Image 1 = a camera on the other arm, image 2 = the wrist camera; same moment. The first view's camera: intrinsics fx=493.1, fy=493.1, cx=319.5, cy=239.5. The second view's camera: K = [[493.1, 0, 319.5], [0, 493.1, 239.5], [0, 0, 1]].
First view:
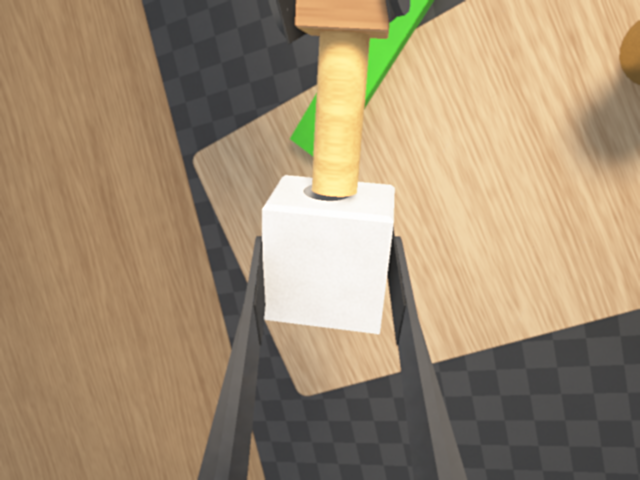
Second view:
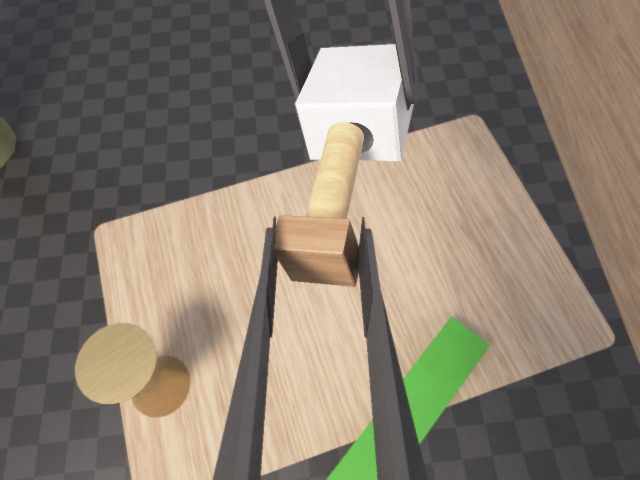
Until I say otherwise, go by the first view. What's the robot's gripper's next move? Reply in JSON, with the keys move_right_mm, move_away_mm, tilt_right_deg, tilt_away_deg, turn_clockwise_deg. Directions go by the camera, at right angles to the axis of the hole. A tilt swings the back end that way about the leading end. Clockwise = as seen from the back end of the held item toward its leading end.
{"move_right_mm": -2.4, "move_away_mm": 3.2, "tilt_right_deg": 0, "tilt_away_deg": -9, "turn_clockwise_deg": 0}
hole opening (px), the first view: [326, 191]
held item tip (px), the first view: [334, 190]
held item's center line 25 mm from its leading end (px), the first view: [339, 109]
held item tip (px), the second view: [345, 135]
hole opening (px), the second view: [354, 138]
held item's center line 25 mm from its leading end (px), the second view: [333, 186]
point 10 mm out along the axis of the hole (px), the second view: [349, 154]
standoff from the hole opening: 1.7 mm
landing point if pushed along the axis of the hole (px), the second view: [346, 132]
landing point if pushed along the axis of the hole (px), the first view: [334, 196]
